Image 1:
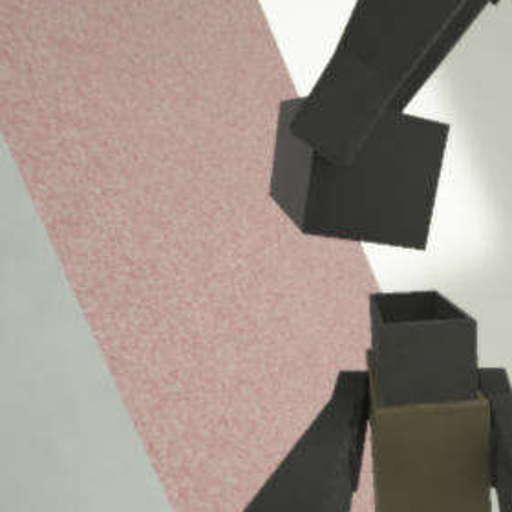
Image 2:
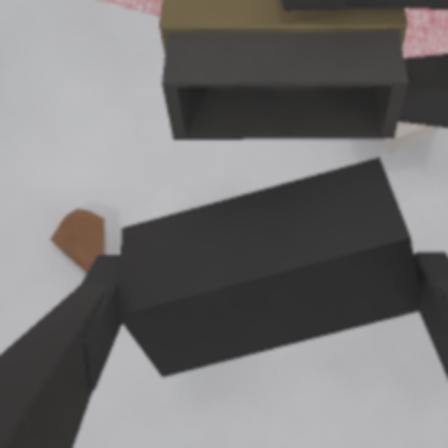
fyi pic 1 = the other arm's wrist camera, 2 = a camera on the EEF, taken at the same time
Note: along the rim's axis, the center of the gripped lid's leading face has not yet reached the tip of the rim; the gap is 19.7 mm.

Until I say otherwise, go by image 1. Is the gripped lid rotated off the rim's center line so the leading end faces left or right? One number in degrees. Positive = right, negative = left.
-13
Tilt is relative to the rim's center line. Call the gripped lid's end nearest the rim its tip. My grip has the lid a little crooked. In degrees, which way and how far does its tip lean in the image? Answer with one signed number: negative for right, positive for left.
13°
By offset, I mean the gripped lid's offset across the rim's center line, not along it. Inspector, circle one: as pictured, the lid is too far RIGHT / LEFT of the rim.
Left
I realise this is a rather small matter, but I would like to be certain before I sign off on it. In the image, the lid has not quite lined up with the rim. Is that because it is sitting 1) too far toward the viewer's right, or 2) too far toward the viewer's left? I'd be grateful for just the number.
2
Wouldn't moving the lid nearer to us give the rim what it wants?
Yes
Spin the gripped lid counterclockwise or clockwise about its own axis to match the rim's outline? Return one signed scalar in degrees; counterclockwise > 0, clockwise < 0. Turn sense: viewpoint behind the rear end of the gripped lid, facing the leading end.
-13
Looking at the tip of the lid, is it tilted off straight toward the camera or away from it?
Away
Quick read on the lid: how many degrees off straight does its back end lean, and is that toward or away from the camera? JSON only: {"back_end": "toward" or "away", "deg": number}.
{"back_end": "toward", "deg": 6}
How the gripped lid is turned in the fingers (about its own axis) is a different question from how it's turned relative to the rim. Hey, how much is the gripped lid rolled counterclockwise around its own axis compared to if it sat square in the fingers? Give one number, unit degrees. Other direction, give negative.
14
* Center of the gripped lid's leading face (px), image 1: (335, 219)
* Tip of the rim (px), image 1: (413, 304)
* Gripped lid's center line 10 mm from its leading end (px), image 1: (341, 175)
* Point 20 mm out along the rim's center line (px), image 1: (409, 215)
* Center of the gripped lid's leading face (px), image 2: (263, 228)
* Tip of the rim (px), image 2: (284, 112)
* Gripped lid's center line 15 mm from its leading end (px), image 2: (271, 279)
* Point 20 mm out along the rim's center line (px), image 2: (286, 186)
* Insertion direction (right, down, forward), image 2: [-0.02, -0.83, 0.56]
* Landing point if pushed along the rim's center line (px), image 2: (263, 158)
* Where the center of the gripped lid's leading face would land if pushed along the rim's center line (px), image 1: (340, 305)
